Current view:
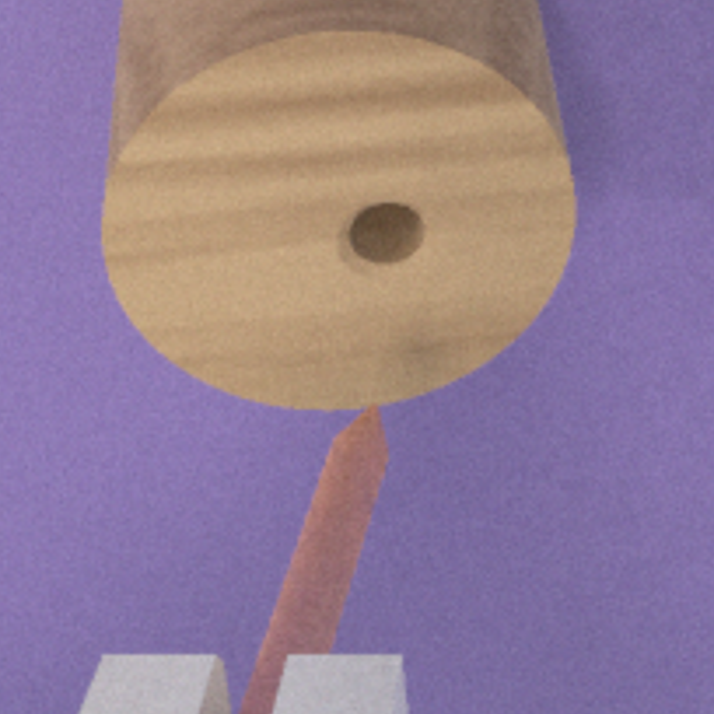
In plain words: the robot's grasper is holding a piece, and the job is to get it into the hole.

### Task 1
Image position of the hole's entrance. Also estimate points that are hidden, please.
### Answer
(387, 240)
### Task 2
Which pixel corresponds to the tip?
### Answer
(374, 407)
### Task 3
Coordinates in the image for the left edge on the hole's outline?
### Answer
(349, 244)
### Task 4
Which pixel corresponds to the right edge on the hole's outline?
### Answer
(425, 237)
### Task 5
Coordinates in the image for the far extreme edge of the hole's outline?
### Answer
(389, 271)
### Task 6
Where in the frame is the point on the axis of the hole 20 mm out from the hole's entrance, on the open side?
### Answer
(399, 391)
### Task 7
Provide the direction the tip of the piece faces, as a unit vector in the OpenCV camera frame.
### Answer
[0.01, -0.32, 0.95]
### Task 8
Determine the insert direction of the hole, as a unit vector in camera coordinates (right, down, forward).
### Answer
[-0.19, -0.48, 0.86]
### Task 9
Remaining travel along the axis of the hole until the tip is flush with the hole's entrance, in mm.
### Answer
24.0 mm
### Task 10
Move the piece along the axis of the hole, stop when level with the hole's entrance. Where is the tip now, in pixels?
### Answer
(362, 224)
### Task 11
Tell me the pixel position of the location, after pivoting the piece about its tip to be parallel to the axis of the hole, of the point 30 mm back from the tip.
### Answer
(393, 702)
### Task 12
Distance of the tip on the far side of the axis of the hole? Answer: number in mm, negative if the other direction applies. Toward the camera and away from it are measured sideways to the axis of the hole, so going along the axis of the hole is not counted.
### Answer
-2.0
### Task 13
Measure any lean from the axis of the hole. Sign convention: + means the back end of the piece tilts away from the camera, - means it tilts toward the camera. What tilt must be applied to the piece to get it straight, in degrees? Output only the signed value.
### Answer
+10
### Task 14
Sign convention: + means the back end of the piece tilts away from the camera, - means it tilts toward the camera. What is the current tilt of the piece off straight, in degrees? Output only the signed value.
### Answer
-10
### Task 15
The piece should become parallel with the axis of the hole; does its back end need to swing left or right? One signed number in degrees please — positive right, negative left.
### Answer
11
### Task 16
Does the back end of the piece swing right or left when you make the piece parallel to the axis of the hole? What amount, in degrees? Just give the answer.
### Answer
right, 11 degrees
